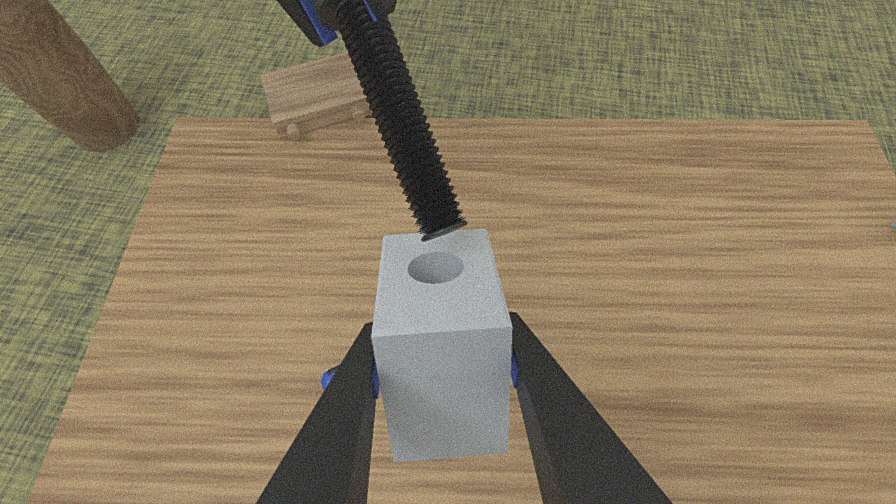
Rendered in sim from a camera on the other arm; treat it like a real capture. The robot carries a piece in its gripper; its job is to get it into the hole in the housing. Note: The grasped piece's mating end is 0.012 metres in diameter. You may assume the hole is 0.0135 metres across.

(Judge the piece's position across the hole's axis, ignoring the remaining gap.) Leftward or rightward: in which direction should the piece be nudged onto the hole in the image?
Leftward
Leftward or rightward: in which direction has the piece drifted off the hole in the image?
Rightward
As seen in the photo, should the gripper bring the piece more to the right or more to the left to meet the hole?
It should bring it more to the left.
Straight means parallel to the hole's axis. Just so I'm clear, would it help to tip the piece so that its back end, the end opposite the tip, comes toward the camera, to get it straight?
Yes
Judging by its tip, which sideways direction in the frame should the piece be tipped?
Left
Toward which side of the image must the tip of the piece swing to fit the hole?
Left
